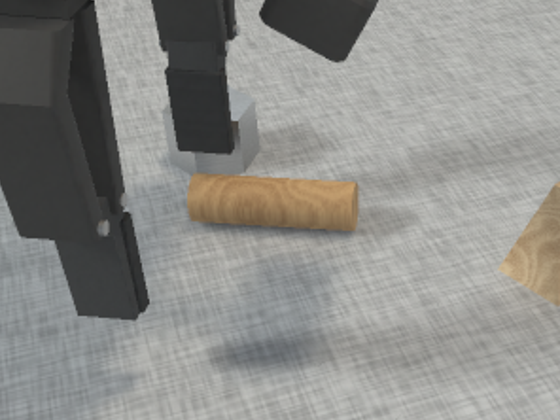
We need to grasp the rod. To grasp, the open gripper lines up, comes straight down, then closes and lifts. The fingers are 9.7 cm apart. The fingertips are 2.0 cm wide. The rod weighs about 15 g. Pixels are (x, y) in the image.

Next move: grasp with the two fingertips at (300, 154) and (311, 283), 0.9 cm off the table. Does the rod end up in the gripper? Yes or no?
Yes
